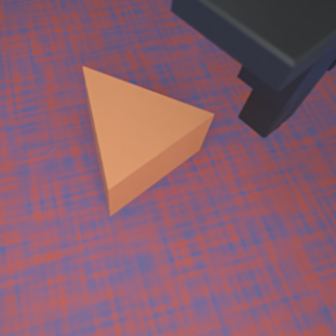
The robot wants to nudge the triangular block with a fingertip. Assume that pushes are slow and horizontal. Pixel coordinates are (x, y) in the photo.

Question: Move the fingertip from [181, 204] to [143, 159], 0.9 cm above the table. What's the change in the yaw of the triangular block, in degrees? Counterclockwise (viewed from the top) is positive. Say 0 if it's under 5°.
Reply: 0
